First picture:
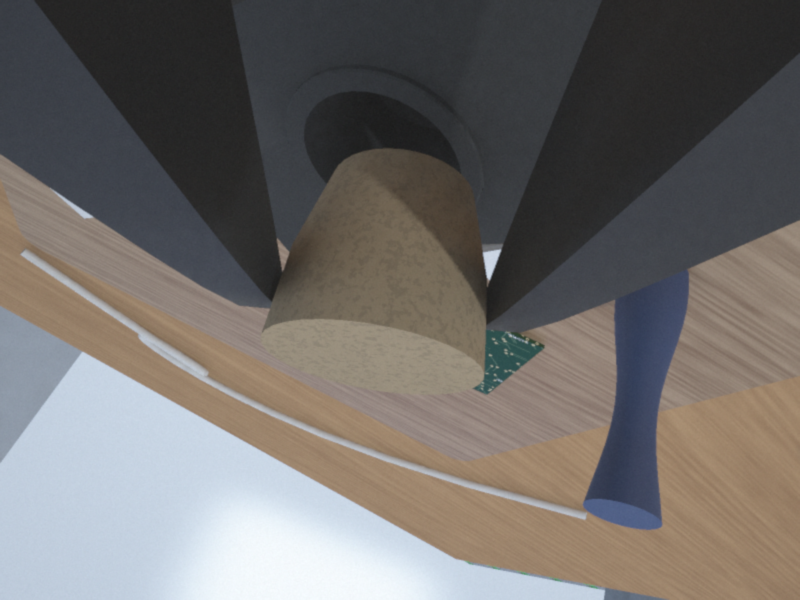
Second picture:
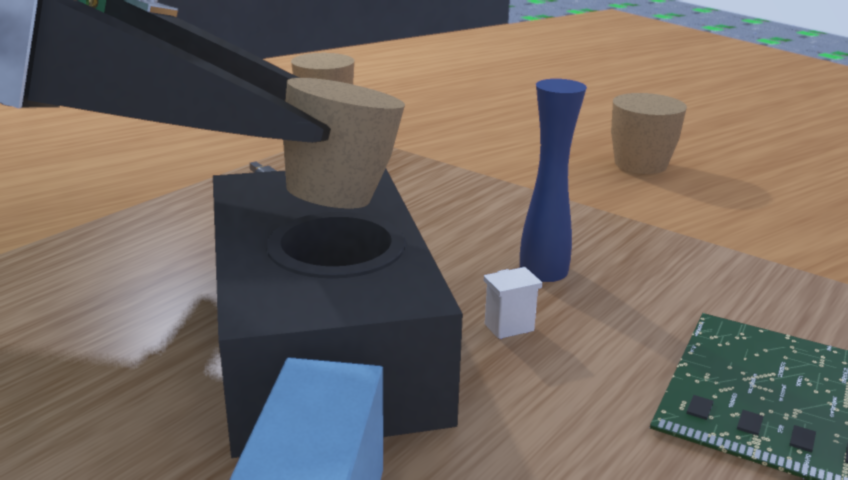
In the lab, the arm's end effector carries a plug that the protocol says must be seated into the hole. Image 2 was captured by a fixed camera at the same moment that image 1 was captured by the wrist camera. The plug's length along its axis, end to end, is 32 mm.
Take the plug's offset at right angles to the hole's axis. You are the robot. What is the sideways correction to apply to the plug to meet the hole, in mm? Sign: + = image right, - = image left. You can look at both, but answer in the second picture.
+2.0 mm

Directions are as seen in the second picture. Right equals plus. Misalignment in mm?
-2.0 mm

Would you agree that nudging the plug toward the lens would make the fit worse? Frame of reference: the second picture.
No

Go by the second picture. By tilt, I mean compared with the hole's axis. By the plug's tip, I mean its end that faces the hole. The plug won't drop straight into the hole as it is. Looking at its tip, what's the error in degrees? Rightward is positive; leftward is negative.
-12°

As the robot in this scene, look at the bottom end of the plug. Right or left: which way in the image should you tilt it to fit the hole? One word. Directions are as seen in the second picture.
right

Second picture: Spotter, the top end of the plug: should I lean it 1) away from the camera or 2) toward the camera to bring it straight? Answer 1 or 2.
2

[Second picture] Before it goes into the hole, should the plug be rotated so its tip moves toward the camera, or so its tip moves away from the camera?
It should be rotated so its tip moves away from the camera.
